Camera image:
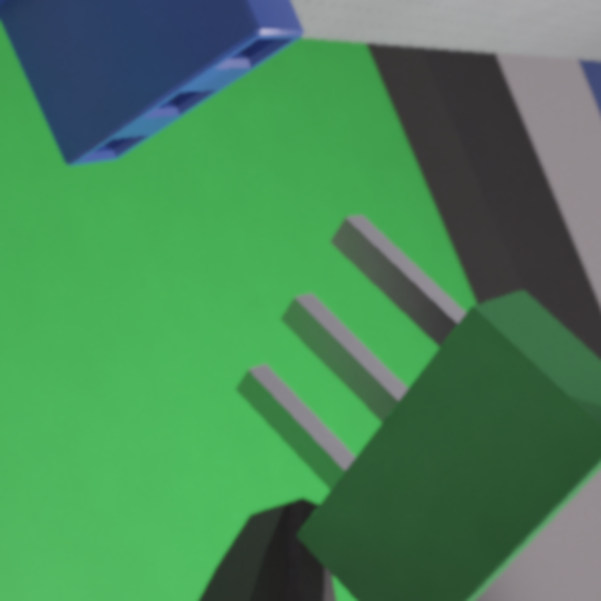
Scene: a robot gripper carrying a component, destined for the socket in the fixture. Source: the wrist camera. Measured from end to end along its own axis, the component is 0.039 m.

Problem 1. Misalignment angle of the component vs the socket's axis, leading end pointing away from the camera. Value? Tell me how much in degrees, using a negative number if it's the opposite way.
+21
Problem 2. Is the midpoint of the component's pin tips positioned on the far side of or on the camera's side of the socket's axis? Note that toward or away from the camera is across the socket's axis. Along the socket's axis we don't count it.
Far side
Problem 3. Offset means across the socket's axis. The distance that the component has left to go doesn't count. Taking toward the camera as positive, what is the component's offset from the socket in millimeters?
-3.0 mm
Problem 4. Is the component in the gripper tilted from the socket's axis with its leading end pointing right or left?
Left
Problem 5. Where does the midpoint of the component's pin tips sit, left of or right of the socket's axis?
Right
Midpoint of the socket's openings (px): (180, 104)
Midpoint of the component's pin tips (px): (295, 306)
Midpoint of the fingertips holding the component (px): (455, 458)
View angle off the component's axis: 69°
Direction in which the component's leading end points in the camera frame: [-0.68, -0.68, 0.26]
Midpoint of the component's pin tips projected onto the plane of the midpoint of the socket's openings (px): (205, 100)
